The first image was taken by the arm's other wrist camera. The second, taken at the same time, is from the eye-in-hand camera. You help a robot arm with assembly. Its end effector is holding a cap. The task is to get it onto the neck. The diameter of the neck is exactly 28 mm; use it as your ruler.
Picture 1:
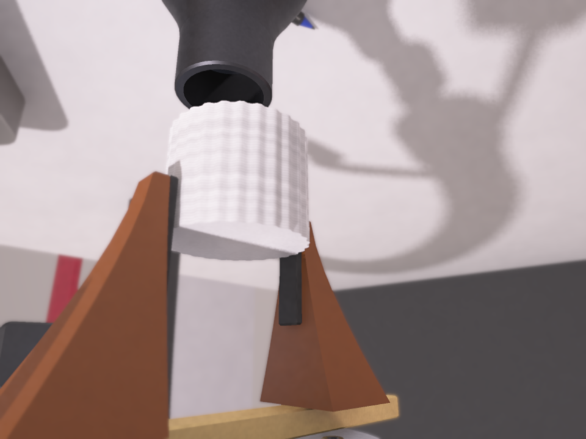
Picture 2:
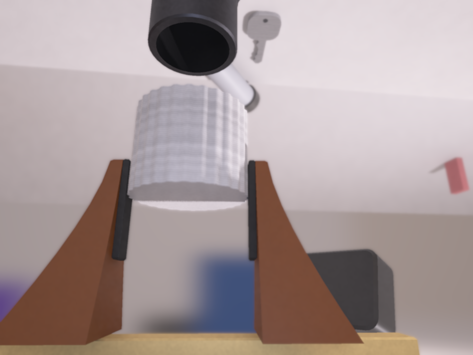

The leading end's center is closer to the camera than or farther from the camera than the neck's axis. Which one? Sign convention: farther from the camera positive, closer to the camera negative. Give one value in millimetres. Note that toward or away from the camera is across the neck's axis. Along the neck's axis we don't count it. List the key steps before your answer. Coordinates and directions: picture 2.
Picture 2: leading end at (193,115), neck at (193,50)
Picture 1: leading end at (240,141), neck at (224,96)
Let g be the gap along the axis, d the offset away from picture 2's camera, and s the offset to the right in picture 2
s ≈ 1.0 mm
In picture 2 it looks 19.6 mm out along the axis: 0.77 g + 0.63 d = 19.6
In picture 1 it looks 10.8 mm out along the axis: 0.81 g - 0.44 d - 0.38 s = 10.8
Solving: g = 18.5 mm, d = 8.6 mm
Answer: 8.6
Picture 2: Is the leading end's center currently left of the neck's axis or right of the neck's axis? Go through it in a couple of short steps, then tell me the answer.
Leading end at (193,115), neck at (193,50)
Gap along the axis ≈ 18.4 mm
Pushed straight on, it lands at (195,67)
Its miss has a component of 3.1 px right
Scale that way ≈ 3.08 px/mm
Offset = 3.1 / 3.08 = 1.0 mm
Answer: Right
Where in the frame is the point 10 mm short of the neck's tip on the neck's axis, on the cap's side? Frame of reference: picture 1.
(222,126)
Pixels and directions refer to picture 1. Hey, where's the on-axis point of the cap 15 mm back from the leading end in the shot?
(237,194)
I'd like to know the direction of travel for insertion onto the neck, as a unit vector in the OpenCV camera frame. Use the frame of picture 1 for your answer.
[-0.01, -0.95, 0.32]
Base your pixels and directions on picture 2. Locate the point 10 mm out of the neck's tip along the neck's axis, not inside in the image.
(191,77)
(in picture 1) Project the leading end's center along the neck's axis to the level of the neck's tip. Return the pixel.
(242,82)
